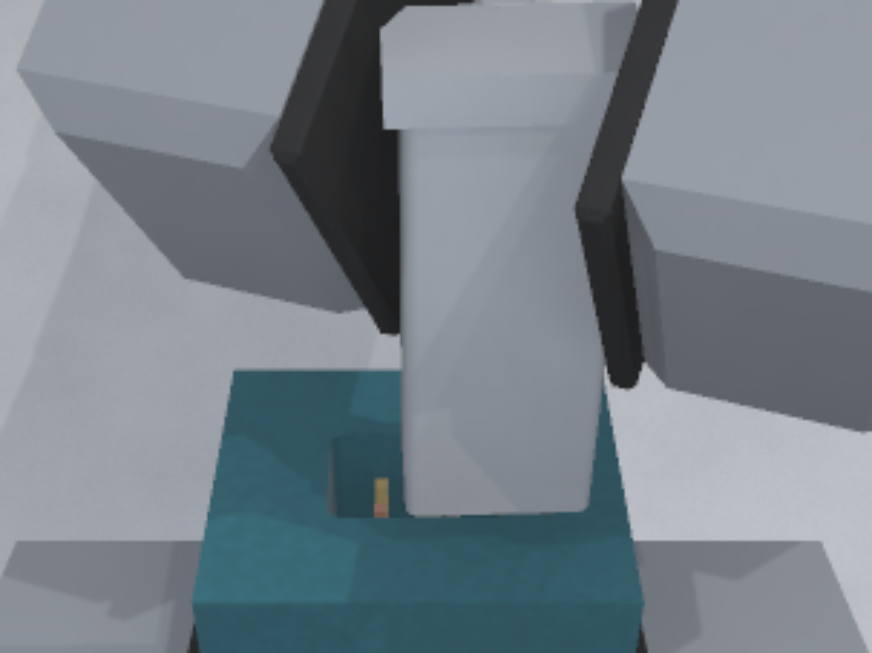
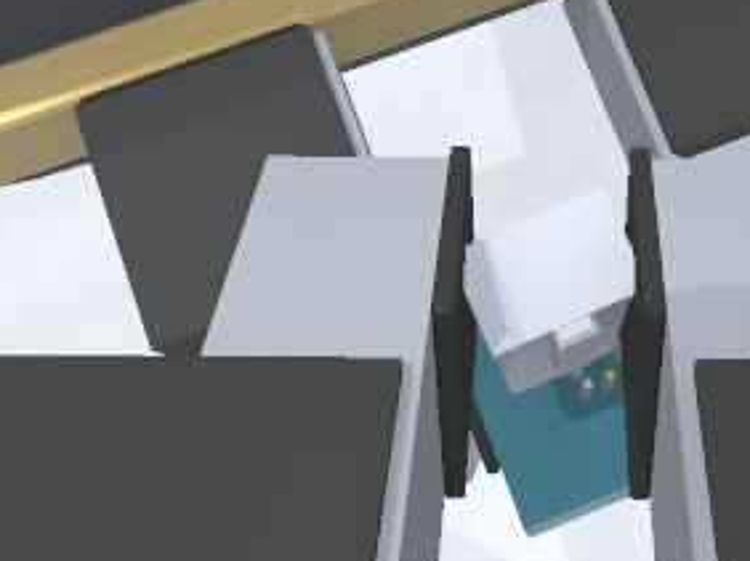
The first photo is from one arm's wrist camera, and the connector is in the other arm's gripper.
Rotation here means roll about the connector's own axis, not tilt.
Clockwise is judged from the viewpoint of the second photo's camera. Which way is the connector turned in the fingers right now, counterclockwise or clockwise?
counterclockwise
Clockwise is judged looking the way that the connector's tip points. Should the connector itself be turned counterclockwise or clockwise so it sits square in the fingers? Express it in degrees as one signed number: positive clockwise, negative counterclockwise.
25
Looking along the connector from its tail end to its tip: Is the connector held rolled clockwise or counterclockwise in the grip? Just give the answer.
counterclockwise
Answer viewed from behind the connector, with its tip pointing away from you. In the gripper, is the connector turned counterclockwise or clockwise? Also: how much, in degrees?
25 degrees counterclockwise
